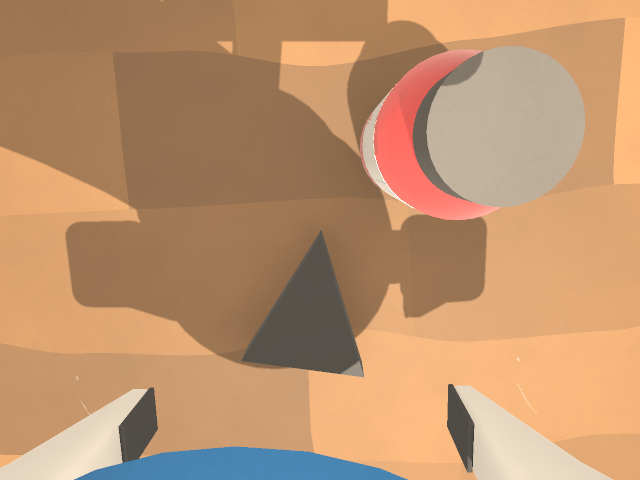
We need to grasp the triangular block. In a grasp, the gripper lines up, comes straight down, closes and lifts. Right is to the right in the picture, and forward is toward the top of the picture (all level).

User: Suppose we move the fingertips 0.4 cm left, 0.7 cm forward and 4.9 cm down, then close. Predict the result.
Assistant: It's held firmly, and lifts cleanly.

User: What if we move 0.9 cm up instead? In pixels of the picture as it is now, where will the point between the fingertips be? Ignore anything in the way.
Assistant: (299, 424)
